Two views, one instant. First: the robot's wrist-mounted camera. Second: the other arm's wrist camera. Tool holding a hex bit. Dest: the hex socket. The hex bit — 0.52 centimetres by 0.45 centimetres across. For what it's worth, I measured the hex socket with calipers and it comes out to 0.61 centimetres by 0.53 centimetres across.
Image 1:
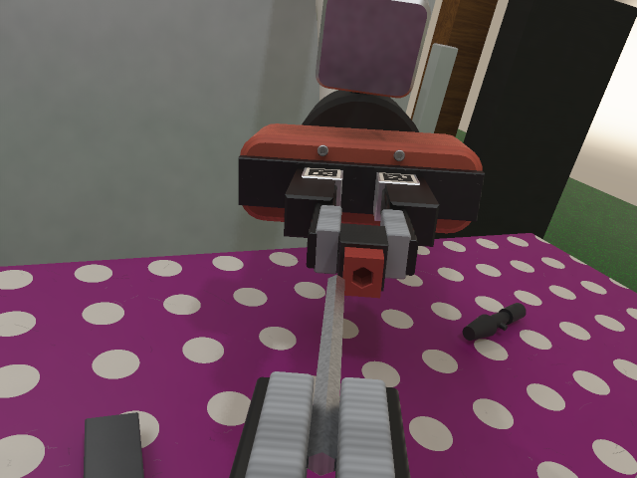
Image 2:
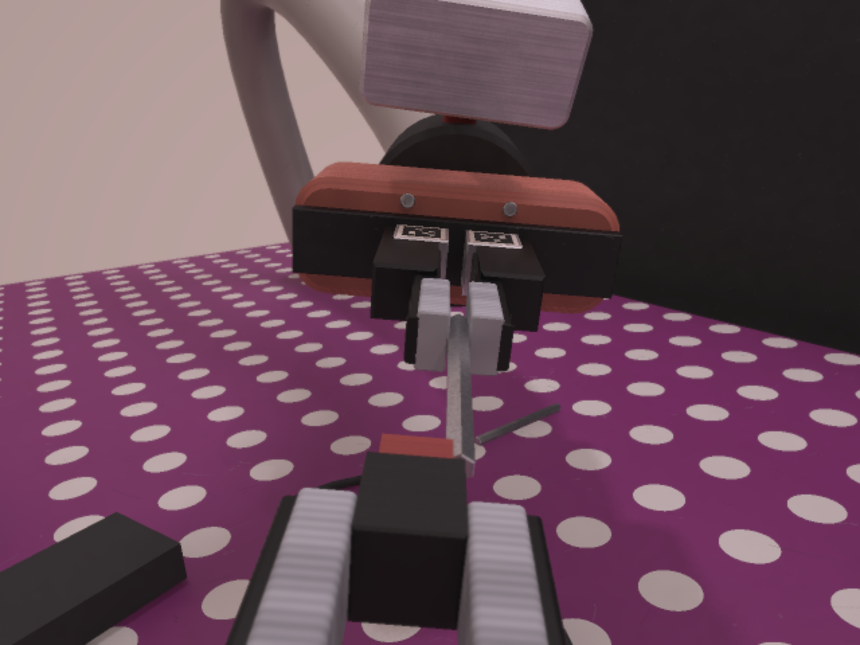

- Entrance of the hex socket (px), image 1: (362, 277)
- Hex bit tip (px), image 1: (336, 283)
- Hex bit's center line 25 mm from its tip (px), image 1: (332, 330)
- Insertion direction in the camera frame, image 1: [0.06, -0.34, 0.94]
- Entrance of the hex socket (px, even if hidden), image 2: (414, 469)
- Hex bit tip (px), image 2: (460, 468)
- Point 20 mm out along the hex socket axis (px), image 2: (420, 407)
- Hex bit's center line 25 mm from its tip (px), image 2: (459, 395)
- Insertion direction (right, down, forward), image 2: [-0.03, 0.36, -0.93]
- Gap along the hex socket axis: 2.6 mm
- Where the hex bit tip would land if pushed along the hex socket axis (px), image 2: (460, 478)
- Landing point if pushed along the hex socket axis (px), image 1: (336, 278)
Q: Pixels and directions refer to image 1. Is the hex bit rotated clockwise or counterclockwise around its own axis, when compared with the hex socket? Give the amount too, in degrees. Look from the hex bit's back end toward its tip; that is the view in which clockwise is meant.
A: 0°
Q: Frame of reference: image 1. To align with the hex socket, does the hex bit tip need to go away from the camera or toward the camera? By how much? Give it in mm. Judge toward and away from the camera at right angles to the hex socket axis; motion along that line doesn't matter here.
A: Toward, 0.5 mm
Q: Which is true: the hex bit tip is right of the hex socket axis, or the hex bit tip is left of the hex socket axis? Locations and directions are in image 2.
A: Right
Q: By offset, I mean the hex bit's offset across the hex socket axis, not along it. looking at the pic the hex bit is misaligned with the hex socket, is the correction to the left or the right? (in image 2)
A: to the left
